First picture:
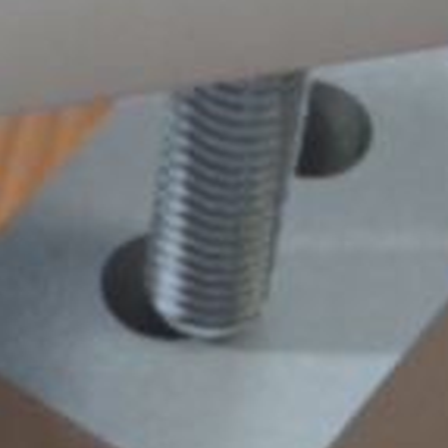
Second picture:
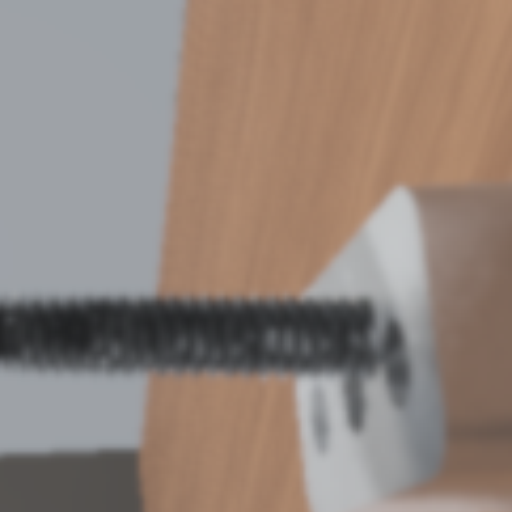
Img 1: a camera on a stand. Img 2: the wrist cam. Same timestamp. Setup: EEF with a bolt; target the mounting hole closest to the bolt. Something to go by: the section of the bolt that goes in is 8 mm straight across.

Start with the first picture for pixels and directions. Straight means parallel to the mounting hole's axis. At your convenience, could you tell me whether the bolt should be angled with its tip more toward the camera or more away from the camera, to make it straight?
Toward

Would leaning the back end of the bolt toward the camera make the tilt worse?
Yes

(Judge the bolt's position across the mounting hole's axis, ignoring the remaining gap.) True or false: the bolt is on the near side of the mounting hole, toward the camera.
True

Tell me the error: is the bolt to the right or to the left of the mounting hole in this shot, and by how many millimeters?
To the right, 2 millimeters

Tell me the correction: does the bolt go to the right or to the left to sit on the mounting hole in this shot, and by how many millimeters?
To the left, 2 millimeters
